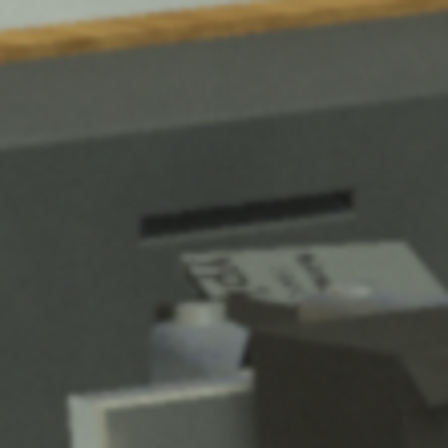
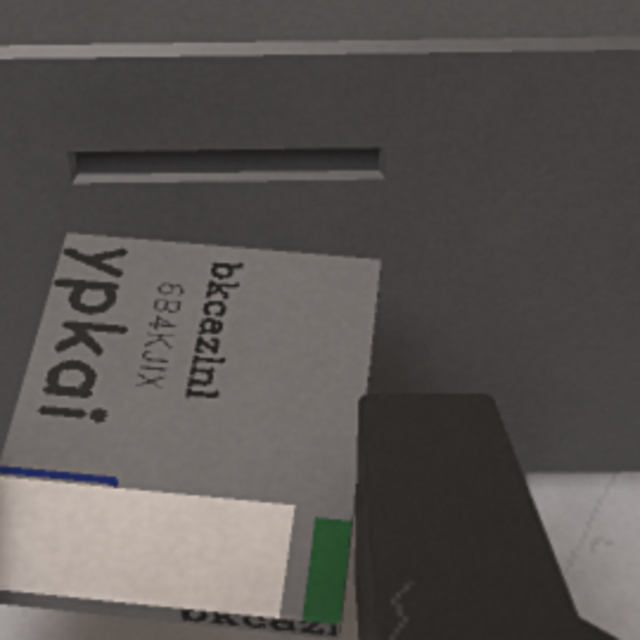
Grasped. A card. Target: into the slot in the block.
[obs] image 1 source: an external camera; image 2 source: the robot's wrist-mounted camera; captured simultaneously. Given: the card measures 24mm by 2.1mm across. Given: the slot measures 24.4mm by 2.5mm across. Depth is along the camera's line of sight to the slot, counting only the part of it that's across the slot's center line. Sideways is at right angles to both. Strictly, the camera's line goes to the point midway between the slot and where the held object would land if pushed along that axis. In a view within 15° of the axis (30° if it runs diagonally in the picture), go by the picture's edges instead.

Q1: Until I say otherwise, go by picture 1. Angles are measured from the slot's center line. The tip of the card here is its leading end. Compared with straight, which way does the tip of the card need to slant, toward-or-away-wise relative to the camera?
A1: Toward the camera
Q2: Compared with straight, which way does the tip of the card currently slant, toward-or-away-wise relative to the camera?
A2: Away from the camera
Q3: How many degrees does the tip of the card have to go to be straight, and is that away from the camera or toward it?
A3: 5°, toward the camera
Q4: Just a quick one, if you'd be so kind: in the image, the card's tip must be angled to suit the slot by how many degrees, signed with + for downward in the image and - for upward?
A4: +5°
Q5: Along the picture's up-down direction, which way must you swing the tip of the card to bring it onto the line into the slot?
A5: Downward
